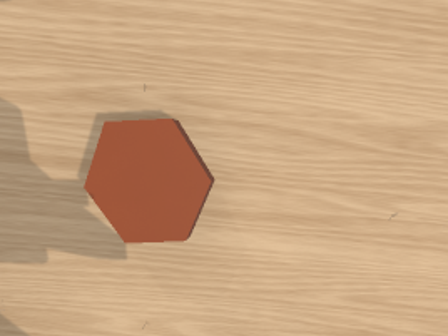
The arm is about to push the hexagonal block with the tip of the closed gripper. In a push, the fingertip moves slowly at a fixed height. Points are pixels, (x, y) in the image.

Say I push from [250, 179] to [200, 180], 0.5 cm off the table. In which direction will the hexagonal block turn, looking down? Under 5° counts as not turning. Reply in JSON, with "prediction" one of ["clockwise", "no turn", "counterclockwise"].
{"prediction": "no turn"}
